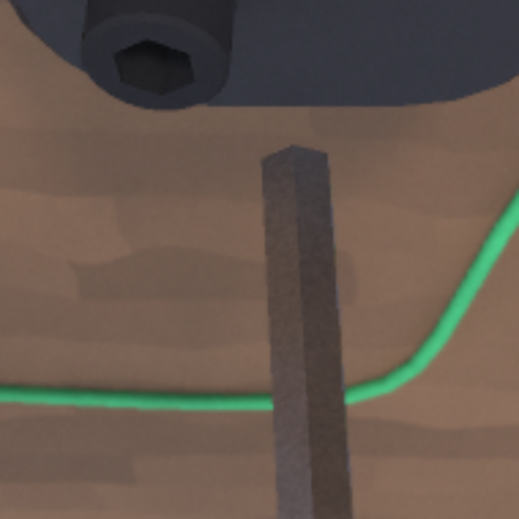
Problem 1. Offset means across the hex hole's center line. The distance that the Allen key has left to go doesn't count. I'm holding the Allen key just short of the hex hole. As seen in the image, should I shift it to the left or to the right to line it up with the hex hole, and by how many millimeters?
To the left, 9.5 mm

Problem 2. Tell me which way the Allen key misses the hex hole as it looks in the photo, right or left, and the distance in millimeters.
Right, 9.5 millimeters

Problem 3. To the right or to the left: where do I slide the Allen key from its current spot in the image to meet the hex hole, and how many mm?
To the left, 9.5 mm

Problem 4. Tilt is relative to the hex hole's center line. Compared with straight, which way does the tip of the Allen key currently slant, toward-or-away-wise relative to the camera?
Toward the camera

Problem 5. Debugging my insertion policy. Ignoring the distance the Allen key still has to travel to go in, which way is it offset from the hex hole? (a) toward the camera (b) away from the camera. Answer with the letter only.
b

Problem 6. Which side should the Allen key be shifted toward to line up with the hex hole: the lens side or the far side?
the lens side

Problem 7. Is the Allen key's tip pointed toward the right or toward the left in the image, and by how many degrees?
Toward the left, 6°

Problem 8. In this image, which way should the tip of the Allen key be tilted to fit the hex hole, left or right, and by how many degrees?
Right, 6 degrees

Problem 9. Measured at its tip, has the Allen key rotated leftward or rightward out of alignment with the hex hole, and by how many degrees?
Leftward, 6°
